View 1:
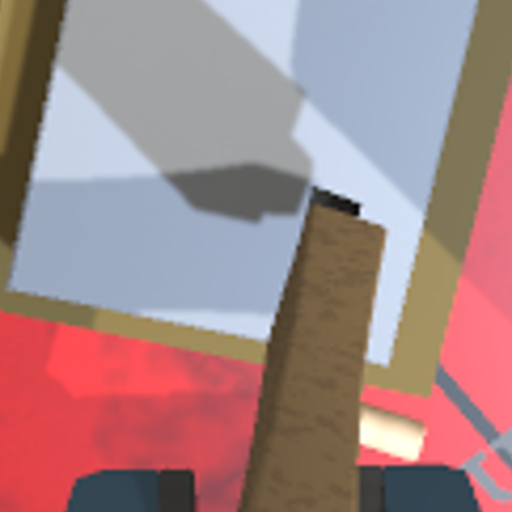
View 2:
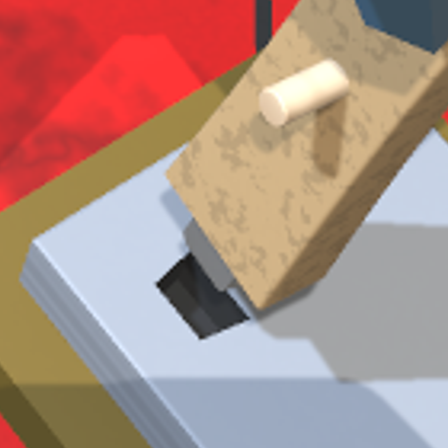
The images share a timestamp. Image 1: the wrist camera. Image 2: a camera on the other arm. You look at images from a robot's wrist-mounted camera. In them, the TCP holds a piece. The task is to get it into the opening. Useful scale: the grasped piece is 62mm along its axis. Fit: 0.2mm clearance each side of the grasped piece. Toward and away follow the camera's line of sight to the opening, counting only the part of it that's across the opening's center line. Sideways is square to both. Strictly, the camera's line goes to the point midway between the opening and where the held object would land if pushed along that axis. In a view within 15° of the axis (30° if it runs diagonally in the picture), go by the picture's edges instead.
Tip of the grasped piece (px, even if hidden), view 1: (330, 263)
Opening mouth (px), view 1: (328, 229)
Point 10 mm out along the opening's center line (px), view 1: (334, 279)
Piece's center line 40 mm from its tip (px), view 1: (296, 471)
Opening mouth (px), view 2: (199, 297)
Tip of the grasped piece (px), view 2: (218, 258)
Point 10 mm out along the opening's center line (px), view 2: (226, 242)
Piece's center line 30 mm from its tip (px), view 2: (371, 57)
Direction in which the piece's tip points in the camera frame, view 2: [-0.14, 0.49, 0.86]
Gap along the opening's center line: 6.9 mm
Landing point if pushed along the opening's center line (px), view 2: (200, 296)
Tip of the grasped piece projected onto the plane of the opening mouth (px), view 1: (326, 229)
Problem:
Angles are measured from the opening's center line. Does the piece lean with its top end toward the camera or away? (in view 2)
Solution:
away
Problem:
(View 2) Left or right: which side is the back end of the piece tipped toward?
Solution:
Right
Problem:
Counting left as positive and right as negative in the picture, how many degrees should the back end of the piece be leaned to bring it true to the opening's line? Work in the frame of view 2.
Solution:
6.1°
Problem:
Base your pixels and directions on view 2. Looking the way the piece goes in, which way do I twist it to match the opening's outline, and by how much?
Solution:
Counterclockwise, 4.1°
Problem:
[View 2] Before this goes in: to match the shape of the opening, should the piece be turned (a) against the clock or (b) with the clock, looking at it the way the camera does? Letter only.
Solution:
a
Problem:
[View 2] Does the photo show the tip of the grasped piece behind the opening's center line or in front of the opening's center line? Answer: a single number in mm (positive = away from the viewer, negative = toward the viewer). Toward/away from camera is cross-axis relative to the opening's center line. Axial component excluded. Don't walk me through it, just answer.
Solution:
0.1
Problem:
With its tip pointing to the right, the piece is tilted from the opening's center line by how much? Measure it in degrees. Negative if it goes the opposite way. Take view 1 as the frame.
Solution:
5.2
